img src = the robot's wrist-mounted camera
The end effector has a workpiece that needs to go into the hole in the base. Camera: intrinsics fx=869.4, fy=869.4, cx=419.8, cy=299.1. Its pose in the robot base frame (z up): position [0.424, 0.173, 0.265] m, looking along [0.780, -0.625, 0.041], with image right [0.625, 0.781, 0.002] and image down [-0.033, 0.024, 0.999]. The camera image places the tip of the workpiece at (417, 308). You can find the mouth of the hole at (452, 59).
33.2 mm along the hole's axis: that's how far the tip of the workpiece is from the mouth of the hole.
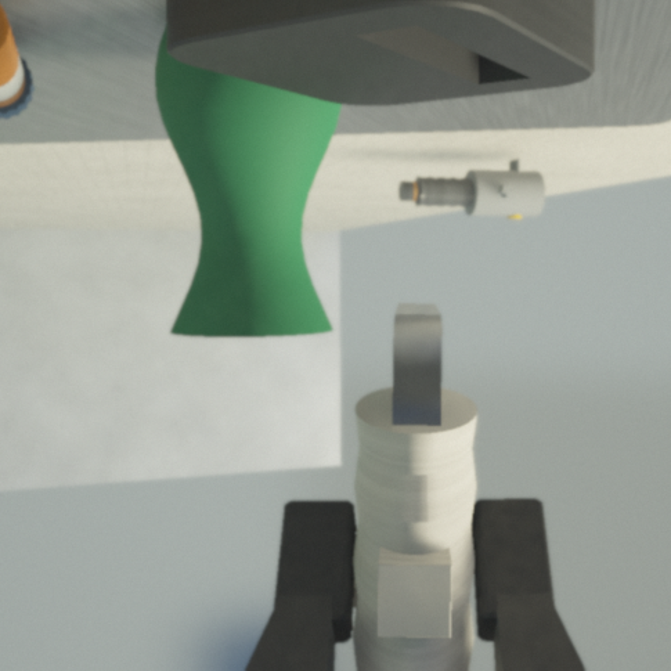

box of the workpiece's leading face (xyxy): [394, 303, 441, 314]
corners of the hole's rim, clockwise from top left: (354, 35), (416, 25), (531, 78), (478, 84)
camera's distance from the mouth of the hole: 11.9 cm
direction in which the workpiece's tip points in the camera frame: [0.01, -1.00, -0.04]
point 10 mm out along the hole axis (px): (452, 135)
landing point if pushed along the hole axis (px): (416, 70)
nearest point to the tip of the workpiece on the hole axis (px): (452, 310)

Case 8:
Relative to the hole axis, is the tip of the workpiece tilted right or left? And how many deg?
right, 1°

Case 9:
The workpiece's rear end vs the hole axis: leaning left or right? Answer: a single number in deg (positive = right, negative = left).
-1

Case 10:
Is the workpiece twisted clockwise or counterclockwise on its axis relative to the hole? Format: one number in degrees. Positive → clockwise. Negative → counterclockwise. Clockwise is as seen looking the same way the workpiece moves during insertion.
31

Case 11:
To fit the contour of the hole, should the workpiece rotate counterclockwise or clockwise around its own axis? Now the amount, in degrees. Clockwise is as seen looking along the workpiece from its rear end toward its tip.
counterclockwise, 31°

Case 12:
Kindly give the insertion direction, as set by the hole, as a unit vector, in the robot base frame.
[0.00, 0.00, -1.00]

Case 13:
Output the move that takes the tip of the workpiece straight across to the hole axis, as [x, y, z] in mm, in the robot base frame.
[-2.1, 7.7, 0.0]

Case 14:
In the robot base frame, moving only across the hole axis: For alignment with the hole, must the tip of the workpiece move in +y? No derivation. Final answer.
yes

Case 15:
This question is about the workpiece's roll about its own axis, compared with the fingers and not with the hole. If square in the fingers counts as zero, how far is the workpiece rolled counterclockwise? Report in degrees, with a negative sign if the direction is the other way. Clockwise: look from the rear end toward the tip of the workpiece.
0

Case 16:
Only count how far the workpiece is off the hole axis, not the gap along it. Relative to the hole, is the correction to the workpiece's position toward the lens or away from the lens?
Toward the lens

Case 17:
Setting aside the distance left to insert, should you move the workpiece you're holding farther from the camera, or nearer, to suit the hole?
Nearer

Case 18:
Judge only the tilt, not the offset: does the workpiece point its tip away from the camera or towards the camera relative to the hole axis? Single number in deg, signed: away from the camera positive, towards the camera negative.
0
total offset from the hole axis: 8 mm
